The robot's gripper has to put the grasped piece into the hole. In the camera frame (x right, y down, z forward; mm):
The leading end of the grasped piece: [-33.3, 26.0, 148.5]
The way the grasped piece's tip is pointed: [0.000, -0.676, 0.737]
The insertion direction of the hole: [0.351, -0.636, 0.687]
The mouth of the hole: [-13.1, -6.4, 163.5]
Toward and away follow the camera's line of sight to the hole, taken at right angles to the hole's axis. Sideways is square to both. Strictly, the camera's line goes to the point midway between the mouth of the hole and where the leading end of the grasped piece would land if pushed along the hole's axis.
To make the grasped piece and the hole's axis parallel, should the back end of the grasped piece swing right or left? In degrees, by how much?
left, 18°
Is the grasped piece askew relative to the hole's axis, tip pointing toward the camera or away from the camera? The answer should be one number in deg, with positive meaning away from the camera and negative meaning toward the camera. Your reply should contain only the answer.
10
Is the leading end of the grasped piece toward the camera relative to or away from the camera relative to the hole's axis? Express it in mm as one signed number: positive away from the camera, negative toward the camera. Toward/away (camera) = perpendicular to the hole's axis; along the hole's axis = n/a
15.4
